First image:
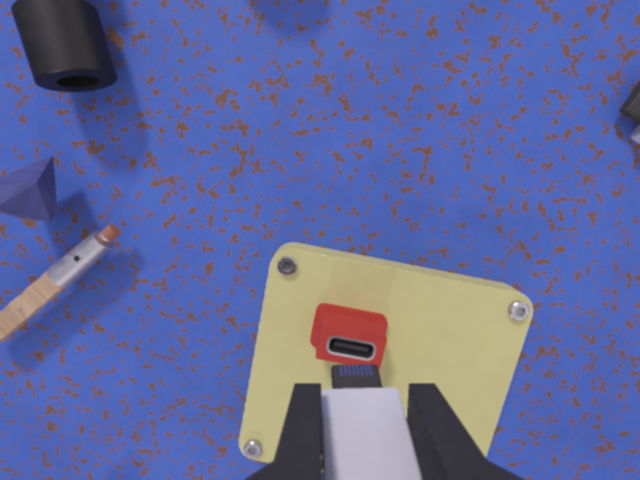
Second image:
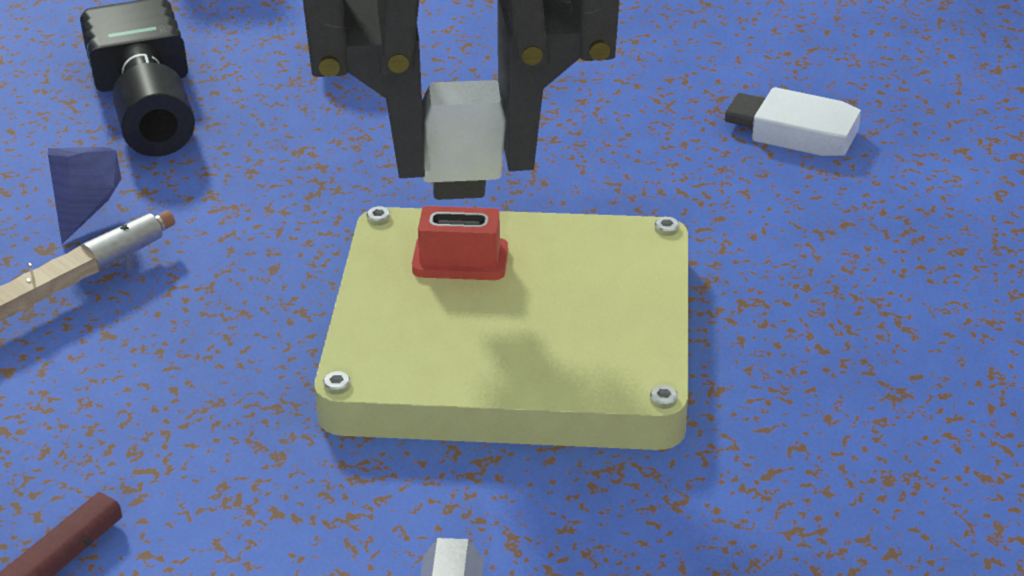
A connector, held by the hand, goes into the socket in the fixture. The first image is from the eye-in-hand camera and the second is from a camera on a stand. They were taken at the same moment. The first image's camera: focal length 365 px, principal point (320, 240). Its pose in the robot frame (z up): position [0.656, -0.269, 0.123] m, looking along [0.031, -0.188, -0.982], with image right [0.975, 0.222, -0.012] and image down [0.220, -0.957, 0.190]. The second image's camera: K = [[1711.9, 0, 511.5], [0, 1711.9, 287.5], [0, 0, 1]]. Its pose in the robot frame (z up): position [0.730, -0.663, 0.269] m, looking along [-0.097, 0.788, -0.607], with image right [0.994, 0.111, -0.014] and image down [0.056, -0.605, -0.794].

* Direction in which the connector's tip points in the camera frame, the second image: [-0.06, 0.58, 0.81]
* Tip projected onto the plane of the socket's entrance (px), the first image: (351, 352)
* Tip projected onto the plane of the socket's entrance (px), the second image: (460, 222)
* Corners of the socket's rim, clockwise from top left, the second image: (433, 213), (486, 215), (484, 225), (431, 223)
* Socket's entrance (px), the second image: (458, 219)
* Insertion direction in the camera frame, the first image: [0.01, -0.19, 0.98]
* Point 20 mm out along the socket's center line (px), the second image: (456, 151)
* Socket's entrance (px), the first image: (351, 348)
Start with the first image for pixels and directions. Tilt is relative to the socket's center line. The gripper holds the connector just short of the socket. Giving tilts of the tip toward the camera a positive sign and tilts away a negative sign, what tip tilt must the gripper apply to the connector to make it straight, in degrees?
-17°
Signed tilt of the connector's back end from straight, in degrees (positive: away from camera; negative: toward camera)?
+17°
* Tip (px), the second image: (459, 193)
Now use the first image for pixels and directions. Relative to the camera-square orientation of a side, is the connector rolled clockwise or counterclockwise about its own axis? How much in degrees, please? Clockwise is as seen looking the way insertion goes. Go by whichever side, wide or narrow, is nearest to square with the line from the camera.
Clockwise, 9 degrees
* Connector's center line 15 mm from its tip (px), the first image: (361, 419)
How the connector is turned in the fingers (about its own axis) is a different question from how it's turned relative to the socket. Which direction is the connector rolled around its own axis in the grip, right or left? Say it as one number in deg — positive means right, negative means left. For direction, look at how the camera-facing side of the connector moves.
0
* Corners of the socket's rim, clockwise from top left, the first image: (330, 336), (374, 345), (371, 359), (327, 351)
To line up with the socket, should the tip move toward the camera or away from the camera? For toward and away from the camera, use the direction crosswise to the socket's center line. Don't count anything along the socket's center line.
Toward
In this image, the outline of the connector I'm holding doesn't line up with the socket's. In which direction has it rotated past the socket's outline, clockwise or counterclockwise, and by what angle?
Counterclockwise, 11°.
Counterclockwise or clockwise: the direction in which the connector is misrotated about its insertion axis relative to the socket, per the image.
counterclockwise
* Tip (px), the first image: (354, 369)
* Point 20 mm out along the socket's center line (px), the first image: (357, 388)
